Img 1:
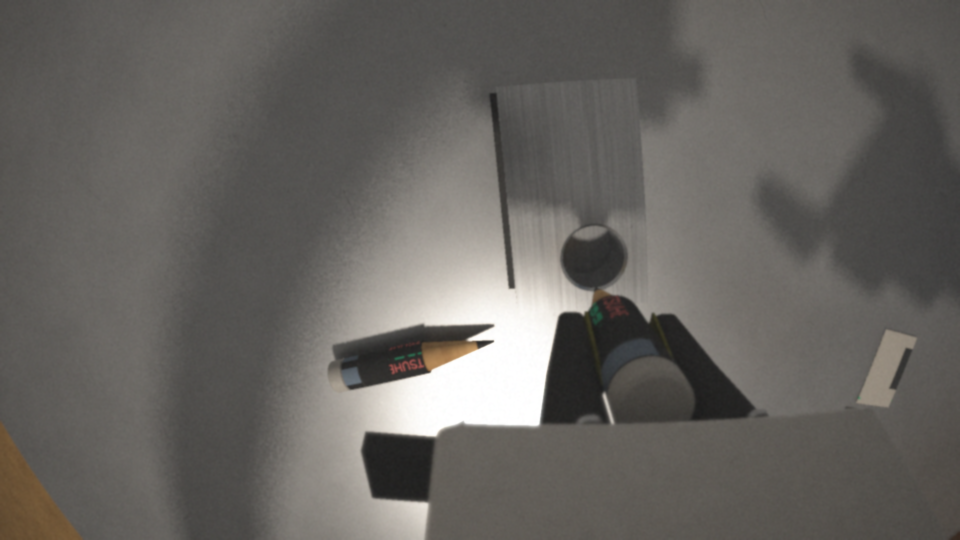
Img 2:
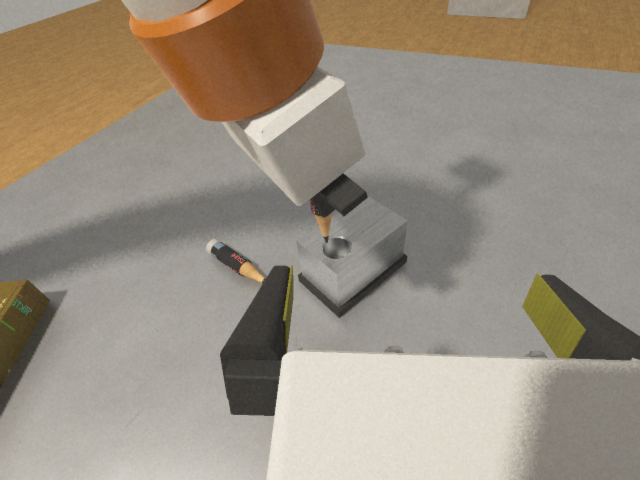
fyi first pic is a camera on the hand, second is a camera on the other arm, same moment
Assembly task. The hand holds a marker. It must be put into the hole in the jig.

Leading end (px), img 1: (596, 289)
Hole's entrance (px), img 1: (594, 258)
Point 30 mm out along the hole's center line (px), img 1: (611, 278)
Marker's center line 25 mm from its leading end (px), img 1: (607, 311)
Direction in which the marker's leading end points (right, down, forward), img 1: [0.07, -0.24, 0.97]
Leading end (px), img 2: (326, 242)
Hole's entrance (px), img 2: (337, 247)
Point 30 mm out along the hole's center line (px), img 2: (335, 221)
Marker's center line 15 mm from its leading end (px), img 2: (325, 228)
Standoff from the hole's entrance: 11.4 mm
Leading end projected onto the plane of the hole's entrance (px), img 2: (327, 251)
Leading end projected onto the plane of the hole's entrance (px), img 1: (591, 281)
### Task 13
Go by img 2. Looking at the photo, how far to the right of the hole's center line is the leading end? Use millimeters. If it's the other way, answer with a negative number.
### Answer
-8.0
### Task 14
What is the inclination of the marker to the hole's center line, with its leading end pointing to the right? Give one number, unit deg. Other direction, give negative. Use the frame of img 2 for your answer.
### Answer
1
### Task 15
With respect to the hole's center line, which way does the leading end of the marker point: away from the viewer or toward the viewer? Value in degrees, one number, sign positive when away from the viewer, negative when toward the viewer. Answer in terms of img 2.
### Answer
-2
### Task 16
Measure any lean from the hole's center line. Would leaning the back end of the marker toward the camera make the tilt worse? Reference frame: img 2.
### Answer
No
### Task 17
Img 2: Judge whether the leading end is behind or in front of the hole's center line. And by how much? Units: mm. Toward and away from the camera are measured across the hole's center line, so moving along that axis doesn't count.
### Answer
4.3 mm in front
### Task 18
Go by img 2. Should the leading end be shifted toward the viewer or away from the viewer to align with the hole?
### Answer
Away
